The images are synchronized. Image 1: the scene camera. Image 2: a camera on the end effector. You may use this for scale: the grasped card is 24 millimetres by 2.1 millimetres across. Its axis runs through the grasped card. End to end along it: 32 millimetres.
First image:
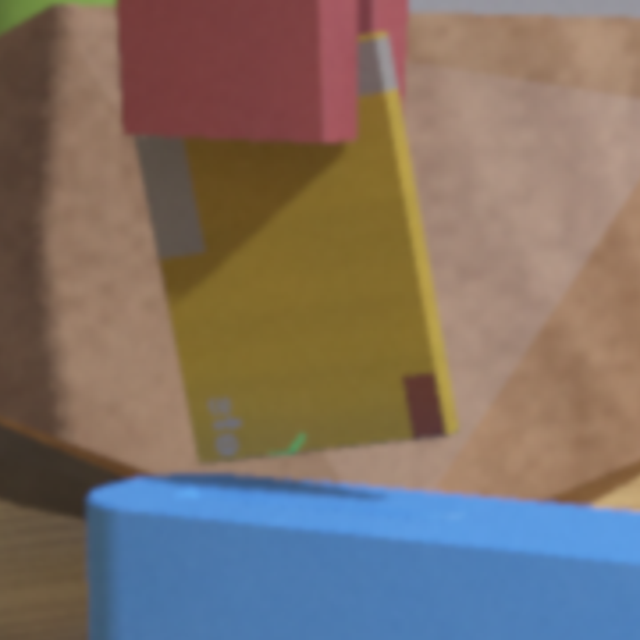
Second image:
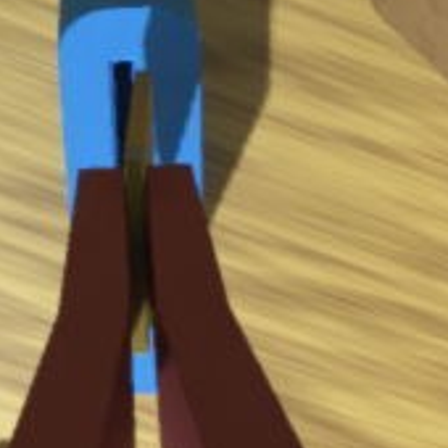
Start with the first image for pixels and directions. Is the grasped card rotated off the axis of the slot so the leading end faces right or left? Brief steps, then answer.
Leading end at x=326, y=449
20 mm back along its center line: x=280, y=207
If it were straight, that would be at x=326, y=203
The difference has a component of 45.7 px left
At about 12.4 px/mm, that's 45.7 / 12.4 = 3.7 mm
Its tail end leans asin(3.7 / 20) = 11° that way, so its leading end points right
Final answer: Right
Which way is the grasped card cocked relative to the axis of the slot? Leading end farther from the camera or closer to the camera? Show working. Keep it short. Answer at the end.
If it were straight, the grasped card would be seen about 81° from end-on
It's seen about 83° from end-on
Its tail end leans 83 - 81 = 2° farther from the camera, so its leading end points closer to the camera
Final answer: Closer
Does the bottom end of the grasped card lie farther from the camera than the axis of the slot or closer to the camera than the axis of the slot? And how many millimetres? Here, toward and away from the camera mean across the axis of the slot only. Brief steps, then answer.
The first image: leading end at x=326, y=449, slot at x=316, y=504
The second image: leading end at x=146, y=157, slot at x=126, y=145
Let g be the gap along the axis, d the offset away from the first image's camera, and s the offset to the right in the first image
s ≈ 0.8 mm
In the first image it looks 4.6 mm out along the axis: 0.98 g + 0.17 d = 4.6
In the second image it looks 2.5 mm across the axis (right is positive): 0.87 d + 0.49 s = 2.5
Solving: g = 4.3 mm, d = 2.4 mm
Final answer: Farther, 2.4 mm
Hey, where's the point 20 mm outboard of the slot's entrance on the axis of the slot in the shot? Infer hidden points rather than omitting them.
x=316, y=258
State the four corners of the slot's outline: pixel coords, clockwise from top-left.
x=182, y=494, x=198, y=489, x=456, y=515, x=441, y=520
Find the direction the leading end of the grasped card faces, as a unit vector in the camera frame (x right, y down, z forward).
[0.19, 0.96, 0.19]
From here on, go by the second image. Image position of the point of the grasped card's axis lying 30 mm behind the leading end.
x=137, y=253
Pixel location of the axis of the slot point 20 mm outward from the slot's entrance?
x=130, y=228
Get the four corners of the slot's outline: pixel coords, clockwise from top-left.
x=113, y=63, x=132, y=62, x=138, y=221, x=120, y=222
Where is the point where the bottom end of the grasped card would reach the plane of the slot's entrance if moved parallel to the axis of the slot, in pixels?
x=144, y=141
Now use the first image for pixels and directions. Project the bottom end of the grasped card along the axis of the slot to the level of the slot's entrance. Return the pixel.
x=326, y=499
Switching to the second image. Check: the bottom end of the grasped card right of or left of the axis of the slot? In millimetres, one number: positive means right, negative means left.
2.5
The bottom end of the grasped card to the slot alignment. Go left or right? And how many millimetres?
Left, 2.5 mm
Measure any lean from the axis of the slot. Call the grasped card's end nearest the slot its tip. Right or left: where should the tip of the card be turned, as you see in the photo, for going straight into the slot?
left
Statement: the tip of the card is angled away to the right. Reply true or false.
true
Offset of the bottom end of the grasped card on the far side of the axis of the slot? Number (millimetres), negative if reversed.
-0.5
